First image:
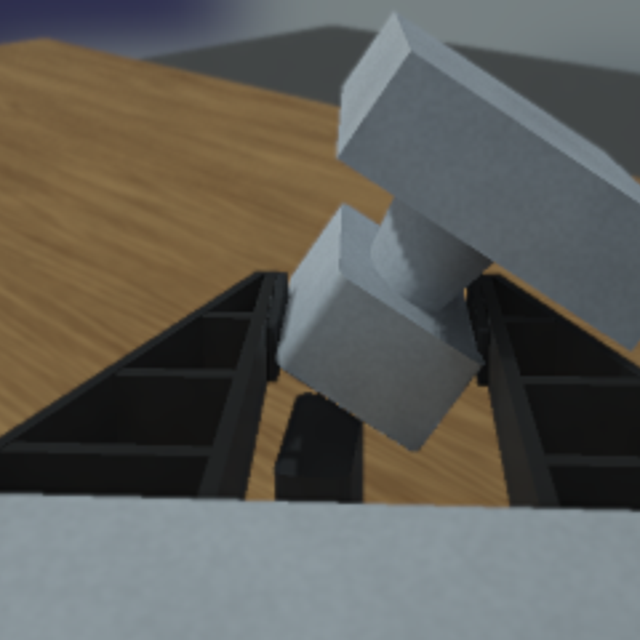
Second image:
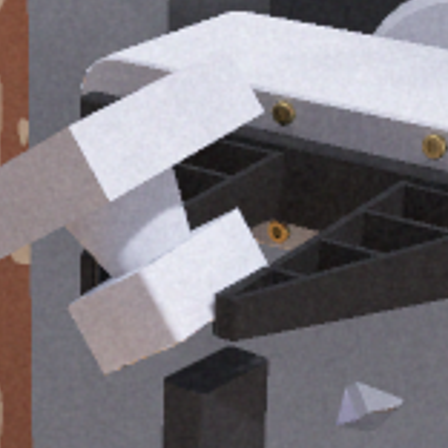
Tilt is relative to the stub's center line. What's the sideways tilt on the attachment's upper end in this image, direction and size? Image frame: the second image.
Left, 30.2°
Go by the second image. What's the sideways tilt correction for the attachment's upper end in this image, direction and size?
Right, 30.2°
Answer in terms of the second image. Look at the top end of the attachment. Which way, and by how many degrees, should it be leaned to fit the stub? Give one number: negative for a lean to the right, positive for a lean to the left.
-30.2°
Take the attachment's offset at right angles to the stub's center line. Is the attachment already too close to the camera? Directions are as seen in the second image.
Yes
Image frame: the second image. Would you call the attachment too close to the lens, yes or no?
Yes
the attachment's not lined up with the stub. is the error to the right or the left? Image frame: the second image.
to the left
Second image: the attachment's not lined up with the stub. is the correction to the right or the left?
to the right
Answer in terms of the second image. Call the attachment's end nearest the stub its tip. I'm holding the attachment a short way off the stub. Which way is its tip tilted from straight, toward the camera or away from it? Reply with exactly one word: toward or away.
toward
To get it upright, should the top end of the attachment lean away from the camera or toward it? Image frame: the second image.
toward
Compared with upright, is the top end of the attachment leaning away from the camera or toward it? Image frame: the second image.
away
